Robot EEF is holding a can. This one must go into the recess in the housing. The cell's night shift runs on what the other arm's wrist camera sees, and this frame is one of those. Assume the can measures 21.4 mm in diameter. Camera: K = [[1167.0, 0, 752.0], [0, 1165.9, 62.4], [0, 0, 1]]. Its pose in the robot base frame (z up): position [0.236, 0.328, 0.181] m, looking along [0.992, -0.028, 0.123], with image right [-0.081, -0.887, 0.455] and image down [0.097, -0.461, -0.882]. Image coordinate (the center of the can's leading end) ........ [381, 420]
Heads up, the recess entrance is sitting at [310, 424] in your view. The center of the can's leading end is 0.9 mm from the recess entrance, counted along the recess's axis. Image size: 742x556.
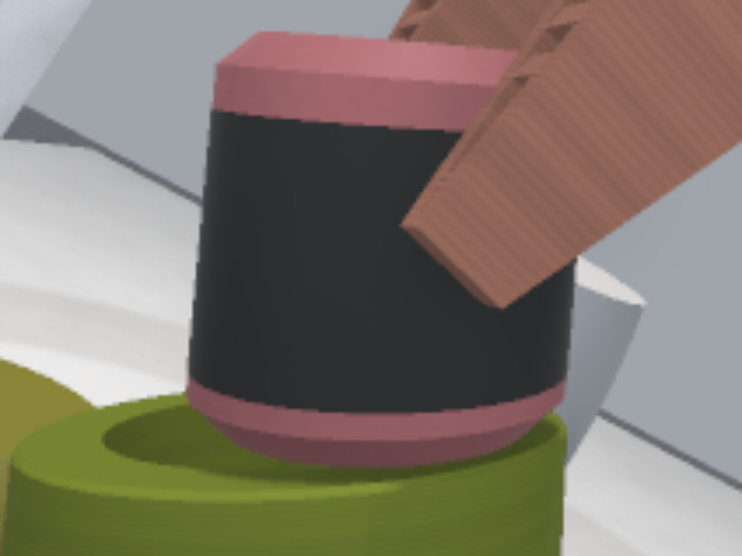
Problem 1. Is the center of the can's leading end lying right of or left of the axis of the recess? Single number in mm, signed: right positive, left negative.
4.0
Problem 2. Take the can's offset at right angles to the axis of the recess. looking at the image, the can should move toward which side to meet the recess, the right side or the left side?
the left side
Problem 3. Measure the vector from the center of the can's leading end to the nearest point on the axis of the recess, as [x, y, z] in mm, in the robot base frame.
[2.7, 4.3, -2.1]
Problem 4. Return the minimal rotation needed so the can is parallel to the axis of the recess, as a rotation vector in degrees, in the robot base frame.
[-2, 4, -2]
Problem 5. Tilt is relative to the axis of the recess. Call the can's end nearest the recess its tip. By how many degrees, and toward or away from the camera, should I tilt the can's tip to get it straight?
5 degrees, toward the camera.
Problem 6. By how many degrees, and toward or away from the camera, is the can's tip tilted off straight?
5 degrees, away from the camera.
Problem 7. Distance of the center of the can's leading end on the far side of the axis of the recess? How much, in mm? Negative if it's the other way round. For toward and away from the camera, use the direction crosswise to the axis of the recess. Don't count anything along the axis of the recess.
-3.8
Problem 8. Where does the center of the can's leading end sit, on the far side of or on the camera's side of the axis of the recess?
camera's side
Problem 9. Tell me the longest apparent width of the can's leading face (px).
305
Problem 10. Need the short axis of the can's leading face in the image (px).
85
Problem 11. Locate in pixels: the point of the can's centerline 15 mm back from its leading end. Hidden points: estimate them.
[403, 168]
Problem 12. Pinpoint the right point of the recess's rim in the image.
[496, 418]
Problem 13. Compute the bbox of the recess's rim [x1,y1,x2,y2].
[103, 391, 497, 470]
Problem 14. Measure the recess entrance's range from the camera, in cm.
8.0 cm
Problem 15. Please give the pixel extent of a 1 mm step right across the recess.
17.4
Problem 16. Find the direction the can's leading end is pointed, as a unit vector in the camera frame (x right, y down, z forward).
[-0.08, 1.00, -0.03]
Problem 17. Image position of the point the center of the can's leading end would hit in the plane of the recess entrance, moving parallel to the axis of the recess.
[380, 435]
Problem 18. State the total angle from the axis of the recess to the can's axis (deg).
5
